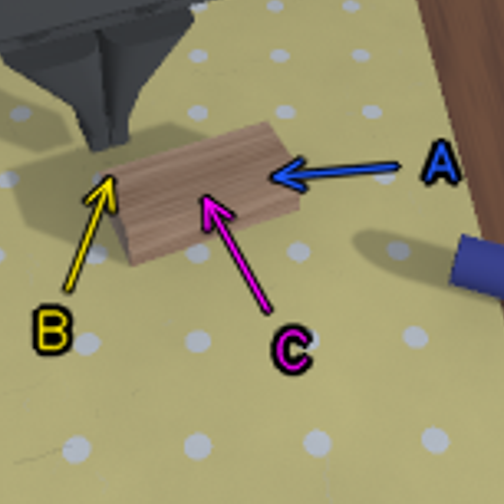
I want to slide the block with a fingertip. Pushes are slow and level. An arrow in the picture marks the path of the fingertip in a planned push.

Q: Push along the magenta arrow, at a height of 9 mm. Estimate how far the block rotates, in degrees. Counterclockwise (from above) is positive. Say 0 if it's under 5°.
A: 0

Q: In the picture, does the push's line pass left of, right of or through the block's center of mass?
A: Through it

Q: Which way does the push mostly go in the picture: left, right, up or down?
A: up

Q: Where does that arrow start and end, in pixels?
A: From (267, 310) to (206, 200)
